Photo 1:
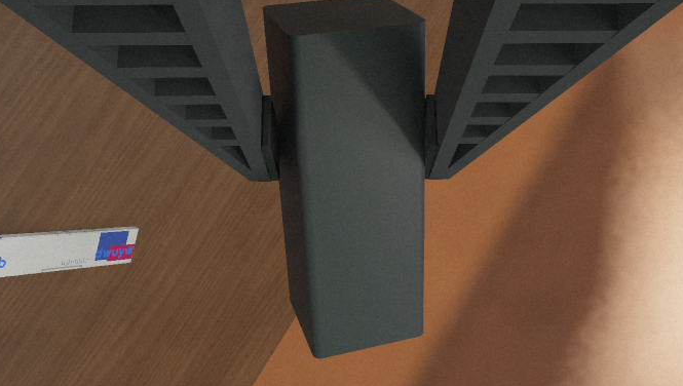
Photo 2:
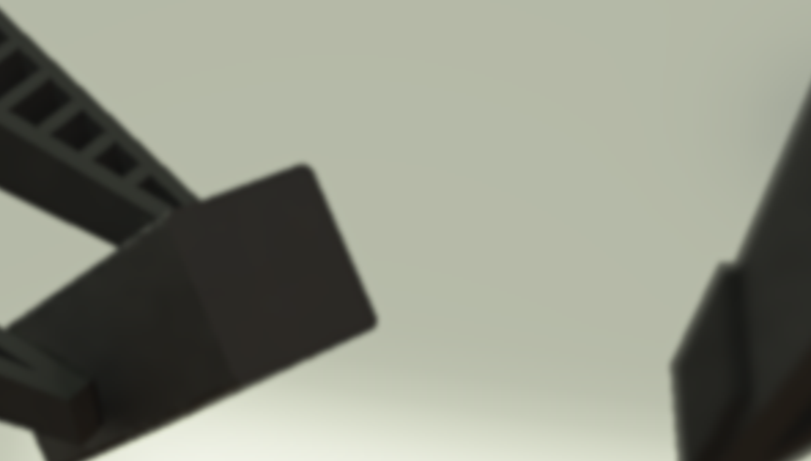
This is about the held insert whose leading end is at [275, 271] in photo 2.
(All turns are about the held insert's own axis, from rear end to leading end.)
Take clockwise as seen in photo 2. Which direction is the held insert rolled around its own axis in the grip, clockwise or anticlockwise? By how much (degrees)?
16° clockwise
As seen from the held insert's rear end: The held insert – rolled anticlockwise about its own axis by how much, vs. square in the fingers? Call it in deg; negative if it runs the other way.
+16
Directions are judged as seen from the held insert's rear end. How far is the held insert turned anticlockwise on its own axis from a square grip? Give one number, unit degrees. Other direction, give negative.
+16
